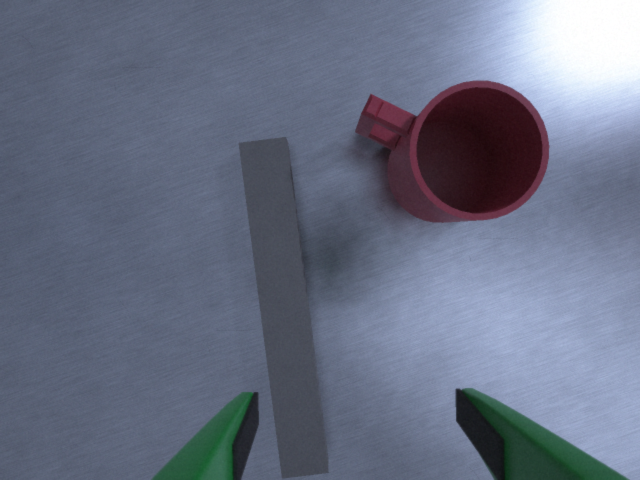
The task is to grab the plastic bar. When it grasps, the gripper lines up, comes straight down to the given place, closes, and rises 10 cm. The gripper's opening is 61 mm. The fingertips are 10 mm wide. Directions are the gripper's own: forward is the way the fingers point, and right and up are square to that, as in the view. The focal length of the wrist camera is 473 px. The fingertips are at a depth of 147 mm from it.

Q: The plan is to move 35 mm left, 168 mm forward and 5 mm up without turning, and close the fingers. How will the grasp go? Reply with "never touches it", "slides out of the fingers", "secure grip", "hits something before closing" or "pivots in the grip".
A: secure grip

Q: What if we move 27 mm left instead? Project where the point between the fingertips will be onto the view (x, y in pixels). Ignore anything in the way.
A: [270, 407]

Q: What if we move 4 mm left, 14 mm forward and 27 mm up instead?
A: [339, 313]

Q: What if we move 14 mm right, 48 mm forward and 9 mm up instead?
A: [382, 340]
